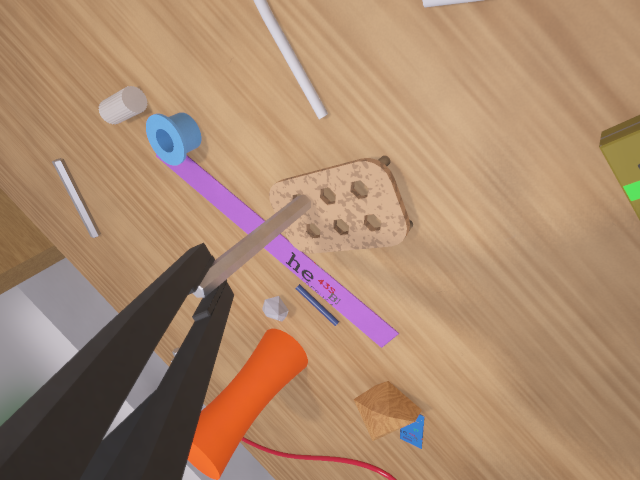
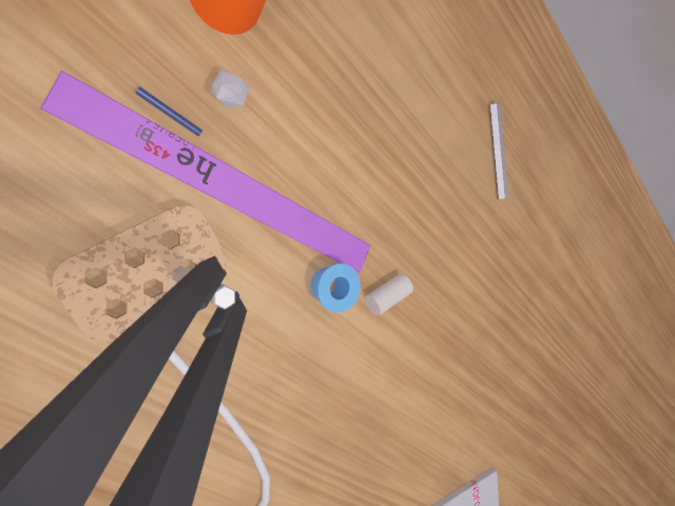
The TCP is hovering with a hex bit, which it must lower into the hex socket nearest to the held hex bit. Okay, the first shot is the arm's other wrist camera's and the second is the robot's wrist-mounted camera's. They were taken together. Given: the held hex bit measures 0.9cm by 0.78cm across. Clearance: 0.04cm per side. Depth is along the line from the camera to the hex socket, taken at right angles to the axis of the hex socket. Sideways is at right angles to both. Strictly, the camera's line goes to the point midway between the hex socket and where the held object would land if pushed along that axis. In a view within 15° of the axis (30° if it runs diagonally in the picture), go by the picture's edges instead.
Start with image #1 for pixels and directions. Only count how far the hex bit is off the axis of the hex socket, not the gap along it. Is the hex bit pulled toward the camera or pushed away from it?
pulled
